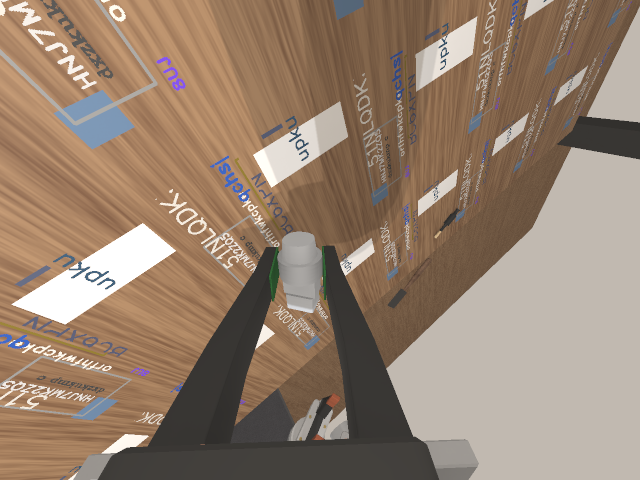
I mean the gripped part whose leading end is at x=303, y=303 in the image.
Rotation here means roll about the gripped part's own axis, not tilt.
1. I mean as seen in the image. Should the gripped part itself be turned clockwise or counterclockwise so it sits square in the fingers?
Counterclockwise

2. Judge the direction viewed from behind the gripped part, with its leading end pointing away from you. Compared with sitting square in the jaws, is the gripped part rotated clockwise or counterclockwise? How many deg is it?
Clockwise, 19.4°

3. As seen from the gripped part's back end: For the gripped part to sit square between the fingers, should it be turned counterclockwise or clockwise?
Counterclockwise

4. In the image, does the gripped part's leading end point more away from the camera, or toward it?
Away

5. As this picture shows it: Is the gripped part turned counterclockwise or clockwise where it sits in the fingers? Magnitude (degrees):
Clockwise, 19.4°
